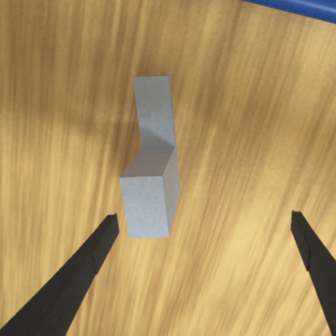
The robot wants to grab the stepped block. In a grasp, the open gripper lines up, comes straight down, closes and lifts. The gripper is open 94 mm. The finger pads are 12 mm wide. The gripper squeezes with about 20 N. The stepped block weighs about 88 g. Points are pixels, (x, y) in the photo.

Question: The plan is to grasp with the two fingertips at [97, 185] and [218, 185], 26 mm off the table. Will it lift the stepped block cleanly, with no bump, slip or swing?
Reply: Yes
